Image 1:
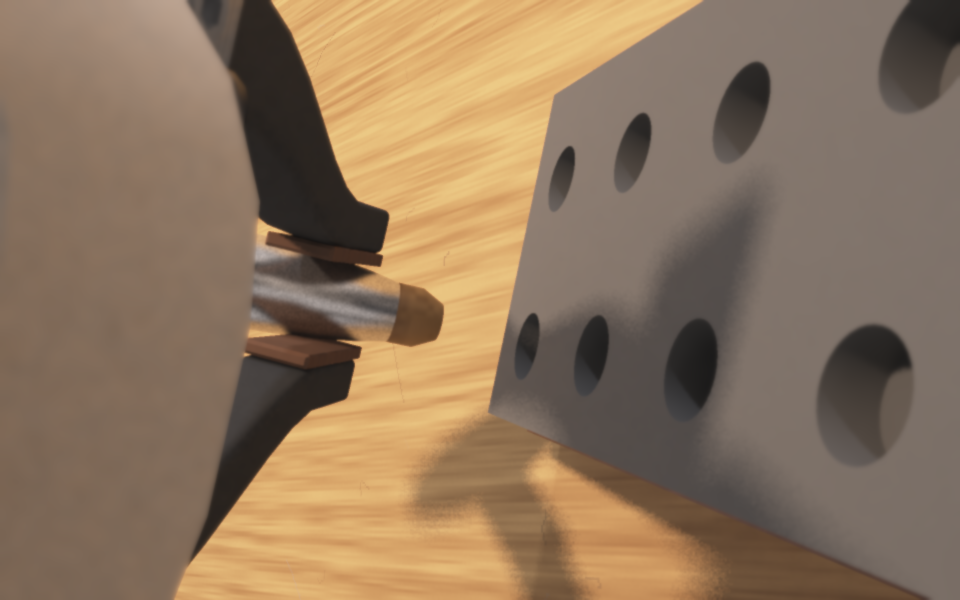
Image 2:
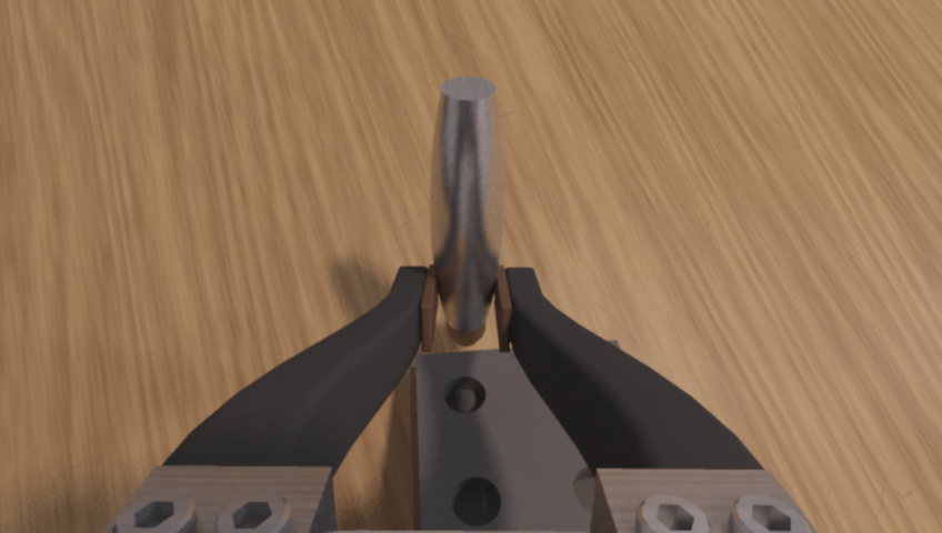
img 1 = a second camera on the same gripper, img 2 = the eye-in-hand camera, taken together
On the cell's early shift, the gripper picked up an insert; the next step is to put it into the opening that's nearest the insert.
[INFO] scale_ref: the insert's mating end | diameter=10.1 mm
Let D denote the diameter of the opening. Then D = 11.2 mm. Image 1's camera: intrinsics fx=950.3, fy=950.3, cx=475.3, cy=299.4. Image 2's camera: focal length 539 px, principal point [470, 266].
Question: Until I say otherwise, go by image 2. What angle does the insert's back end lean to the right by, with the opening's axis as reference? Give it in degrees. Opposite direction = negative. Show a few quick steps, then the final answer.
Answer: Leading end at [465, 336]
50 mm back along its center line: [467, 174]
If it were straight, that would be at [467, 174]
The difference has a component of 0.0 px to the right
At about 5.12 px/mm, that's 0.0 / 5.12 = 0.0 mm
Its back end leans asin(0.0 / 50) = 0° that way
Final answer: 0
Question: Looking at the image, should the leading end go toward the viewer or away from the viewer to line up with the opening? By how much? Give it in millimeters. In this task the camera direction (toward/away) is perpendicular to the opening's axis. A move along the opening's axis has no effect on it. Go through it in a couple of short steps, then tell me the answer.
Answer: Image 2: leading end at [465, 336], opening at [464, 394]
Image 1: leading end at [438, 322], opening at [526, 346]
Let g be the gap along the axis, d the offset away from image 2's camera, and s the offset to the right in image 2
s ≈ 0.1 mm
In image 2 it looks 14.5 mm out along the axis: 0.55 g + 0.84 d = 14.5
In image 1 it looks 15.4 mm out along the axis: 0.95 g + 0.31 d - 0.02 s = 15.4
Solving: g = 13.5 mm, d = 8.5 mm
Final answer: 8.5 mm toward
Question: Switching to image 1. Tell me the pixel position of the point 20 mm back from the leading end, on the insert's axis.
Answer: [321, 296]
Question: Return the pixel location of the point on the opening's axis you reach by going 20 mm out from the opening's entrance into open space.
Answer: [409, 320]
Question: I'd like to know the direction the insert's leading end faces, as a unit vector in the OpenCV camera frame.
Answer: [0.94, 0.21, 0.25]
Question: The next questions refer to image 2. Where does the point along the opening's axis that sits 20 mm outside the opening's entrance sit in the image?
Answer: [465, 347]
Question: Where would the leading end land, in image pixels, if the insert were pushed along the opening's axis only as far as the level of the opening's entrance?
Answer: [465, 367]
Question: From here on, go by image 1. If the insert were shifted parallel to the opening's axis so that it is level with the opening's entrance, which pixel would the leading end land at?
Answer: [512, 338]
